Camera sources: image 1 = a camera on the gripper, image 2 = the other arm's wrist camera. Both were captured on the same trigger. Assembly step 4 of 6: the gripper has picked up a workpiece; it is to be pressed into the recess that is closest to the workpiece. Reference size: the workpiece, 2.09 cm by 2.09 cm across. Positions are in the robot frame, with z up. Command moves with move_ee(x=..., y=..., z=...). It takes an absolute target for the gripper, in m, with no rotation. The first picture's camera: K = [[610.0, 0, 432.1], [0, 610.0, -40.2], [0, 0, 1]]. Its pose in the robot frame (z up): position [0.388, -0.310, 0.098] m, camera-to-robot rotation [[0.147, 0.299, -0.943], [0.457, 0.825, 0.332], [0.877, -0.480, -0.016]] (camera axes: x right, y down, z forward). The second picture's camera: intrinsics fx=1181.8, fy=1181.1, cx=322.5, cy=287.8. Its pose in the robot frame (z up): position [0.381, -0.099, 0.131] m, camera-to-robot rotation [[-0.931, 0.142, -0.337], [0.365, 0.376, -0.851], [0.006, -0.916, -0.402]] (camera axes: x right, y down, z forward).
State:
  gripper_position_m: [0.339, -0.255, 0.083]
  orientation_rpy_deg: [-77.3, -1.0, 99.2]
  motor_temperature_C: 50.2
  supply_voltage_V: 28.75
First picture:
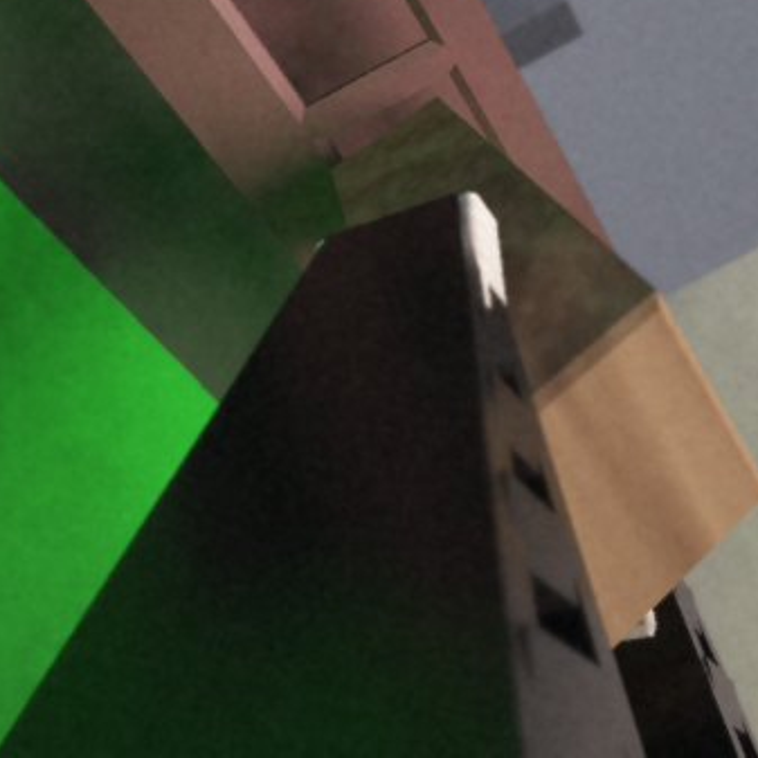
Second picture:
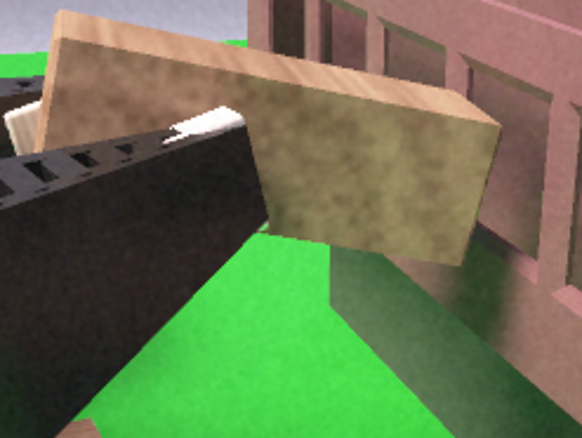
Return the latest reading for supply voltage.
28.75 V
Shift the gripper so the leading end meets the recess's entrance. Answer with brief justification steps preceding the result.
Now at [0.339, -0.255, 0.083]
Move by [-0.005, 0.001, 0.002]
x: 0.339 - 0.005 = 0.334
y: -0.255 + 0.001 = -0.254
z: 0.083 + 0.002 = 0.085
Answer: move_ee(x=0.334, y=-0.254, z=0.085)
